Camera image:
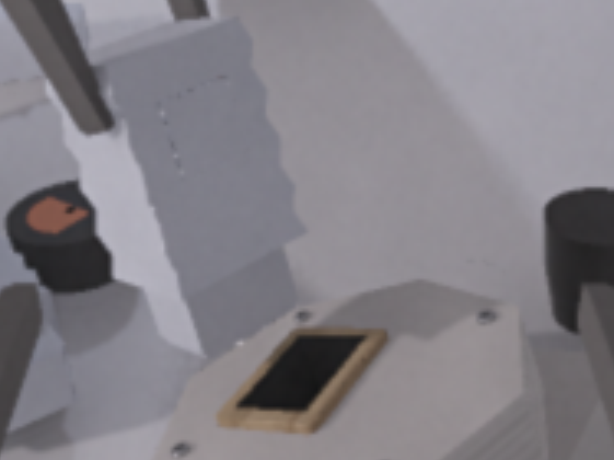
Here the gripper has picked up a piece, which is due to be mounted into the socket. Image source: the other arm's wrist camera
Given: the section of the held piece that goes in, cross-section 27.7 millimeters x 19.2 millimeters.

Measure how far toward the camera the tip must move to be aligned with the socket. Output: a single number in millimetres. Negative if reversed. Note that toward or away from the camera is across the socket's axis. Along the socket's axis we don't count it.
12
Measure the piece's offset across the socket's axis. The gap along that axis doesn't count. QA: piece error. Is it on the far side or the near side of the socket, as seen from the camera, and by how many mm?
Far side, 12 mm
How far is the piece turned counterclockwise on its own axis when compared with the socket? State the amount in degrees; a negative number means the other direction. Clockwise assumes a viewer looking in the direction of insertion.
-19
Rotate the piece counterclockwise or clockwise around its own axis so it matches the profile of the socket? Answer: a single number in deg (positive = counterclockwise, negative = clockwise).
19
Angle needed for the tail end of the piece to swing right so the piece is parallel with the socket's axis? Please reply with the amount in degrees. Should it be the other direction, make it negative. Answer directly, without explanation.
-5
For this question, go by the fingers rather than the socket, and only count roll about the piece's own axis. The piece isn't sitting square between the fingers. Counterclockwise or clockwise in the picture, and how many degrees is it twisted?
Clockwise, 25°
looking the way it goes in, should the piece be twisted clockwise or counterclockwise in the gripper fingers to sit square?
counterclockwise
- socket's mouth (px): [301, 371]
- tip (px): [232, 326]
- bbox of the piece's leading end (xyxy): [171, 297, 294, 359]
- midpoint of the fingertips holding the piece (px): [157, 91]
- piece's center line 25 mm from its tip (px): [201, 230]
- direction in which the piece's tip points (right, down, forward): [0.26, 0.91, 0.31]
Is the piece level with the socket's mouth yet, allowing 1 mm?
no
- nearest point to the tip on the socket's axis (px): [284, 328]
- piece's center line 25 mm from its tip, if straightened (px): [193, 234]
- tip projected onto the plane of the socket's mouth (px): [250, 367]
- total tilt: 5°
